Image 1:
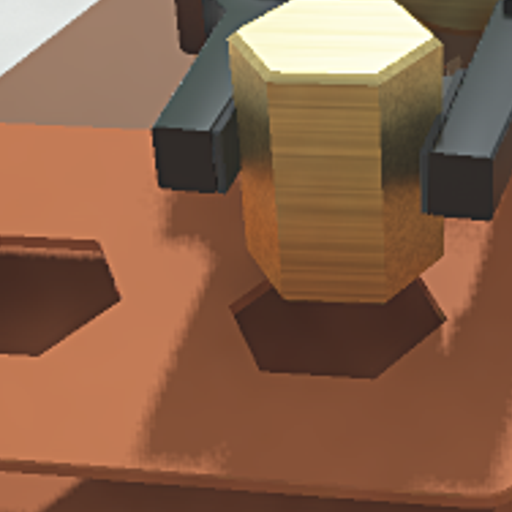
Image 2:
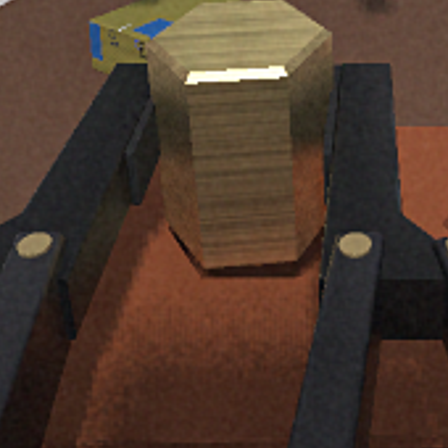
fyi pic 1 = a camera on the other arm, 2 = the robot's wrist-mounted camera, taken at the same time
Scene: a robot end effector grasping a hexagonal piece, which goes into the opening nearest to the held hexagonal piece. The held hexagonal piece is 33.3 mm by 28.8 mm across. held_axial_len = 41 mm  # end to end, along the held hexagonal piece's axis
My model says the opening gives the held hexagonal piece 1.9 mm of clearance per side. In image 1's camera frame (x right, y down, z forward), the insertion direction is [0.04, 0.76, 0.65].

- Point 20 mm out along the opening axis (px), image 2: (257, 140)
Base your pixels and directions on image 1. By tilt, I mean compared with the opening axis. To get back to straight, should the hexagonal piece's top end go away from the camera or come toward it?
Toward
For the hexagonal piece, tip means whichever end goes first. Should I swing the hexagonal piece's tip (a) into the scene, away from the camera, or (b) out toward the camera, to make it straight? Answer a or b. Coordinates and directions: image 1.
a
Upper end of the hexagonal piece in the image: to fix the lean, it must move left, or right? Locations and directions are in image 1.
left
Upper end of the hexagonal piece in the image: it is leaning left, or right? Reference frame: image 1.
right
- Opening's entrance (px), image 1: (337, 312)
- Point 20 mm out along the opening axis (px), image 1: (326, 215)
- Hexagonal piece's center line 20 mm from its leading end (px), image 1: (340, 154)
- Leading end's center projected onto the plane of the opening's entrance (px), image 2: (253, 246)
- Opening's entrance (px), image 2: (259, 225)
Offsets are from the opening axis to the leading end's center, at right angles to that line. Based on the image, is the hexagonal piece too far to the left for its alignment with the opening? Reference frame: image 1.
No
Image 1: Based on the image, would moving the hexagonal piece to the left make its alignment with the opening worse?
No
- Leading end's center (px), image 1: (345, 258)
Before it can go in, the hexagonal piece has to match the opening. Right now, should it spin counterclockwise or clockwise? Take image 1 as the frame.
clockwise
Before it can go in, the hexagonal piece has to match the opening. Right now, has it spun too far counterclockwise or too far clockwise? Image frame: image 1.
counterclockwise
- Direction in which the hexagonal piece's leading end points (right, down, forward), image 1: [0.00, 0.80, 0.60]
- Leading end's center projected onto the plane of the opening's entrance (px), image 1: (348, 288)
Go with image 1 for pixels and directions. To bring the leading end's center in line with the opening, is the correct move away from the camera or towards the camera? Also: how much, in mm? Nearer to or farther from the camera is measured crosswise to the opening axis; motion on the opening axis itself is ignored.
6 mm towards
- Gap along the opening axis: 6 mm
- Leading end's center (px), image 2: (252, 218)
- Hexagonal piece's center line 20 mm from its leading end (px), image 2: (246, 132)
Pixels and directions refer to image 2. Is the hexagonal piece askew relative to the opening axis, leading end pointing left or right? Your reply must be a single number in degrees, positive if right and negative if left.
2
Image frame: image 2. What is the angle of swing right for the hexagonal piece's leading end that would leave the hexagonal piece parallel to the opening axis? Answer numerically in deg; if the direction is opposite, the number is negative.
-2
